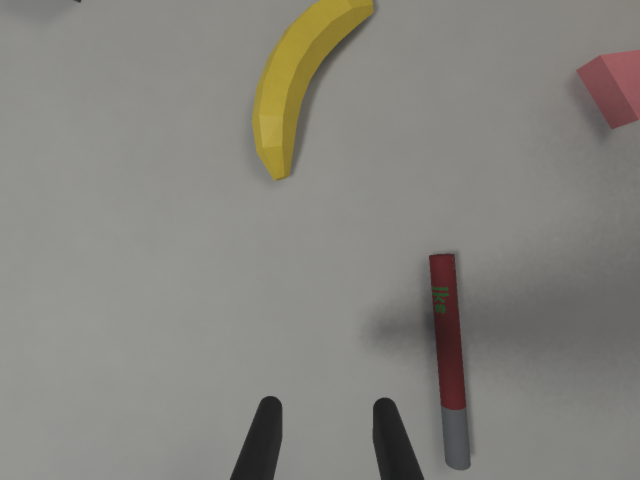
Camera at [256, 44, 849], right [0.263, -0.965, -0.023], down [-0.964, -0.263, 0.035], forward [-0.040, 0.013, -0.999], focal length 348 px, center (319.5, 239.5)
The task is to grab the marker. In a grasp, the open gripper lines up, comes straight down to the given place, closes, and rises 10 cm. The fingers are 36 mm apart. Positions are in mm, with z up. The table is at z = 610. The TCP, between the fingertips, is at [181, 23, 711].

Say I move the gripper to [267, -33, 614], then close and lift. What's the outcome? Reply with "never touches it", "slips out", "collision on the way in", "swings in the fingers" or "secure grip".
slips out
